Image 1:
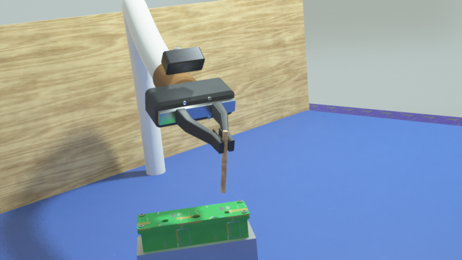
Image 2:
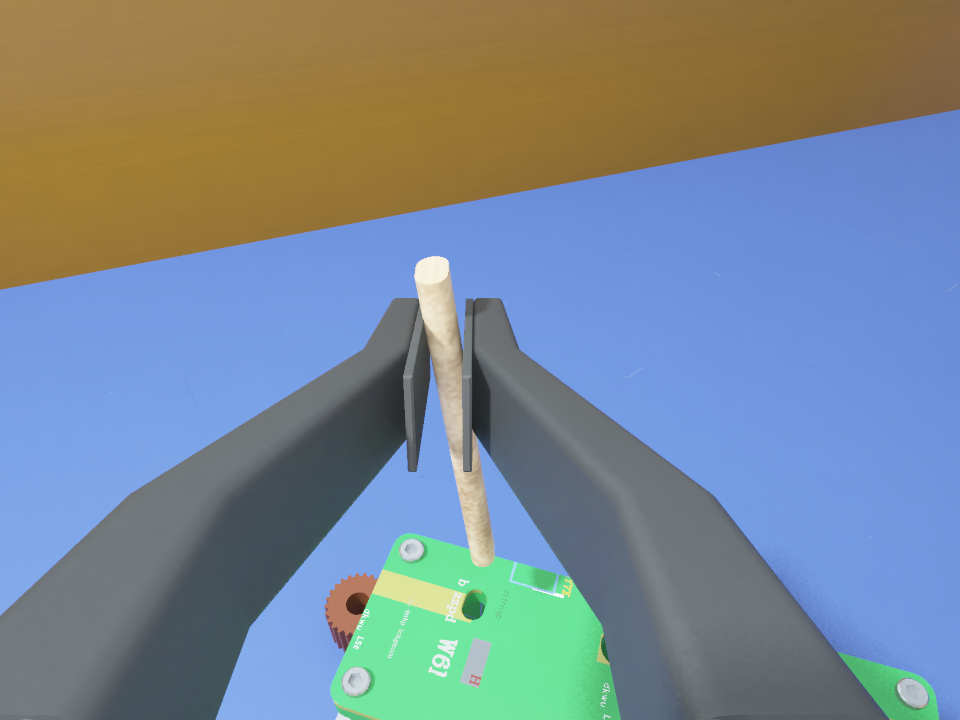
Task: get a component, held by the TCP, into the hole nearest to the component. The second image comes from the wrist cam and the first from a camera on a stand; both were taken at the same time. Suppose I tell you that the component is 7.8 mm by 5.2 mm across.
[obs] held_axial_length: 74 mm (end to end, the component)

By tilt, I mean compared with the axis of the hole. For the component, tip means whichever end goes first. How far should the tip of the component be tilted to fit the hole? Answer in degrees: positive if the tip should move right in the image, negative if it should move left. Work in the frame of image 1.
+8°
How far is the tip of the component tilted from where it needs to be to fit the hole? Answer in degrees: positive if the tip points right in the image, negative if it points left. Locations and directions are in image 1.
-8°
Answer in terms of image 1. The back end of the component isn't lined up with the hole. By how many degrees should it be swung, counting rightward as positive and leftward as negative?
-8°
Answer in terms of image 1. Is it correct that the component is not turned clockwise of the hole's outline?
Yes
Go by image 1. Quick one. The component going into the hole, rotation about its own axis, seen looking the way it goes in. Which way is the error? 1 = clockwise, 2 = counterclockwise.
2
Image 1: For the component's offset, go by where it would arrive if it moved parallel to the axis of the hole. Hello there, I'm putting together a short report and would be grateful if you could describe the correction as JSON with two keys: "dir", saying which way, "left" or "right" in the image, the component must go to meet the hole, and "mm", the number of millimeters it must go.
{"dir": "right", "mm": 2}
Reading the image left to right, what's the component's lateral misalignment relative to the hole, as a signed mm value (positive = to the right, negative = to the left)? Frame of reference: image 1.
-2 mm
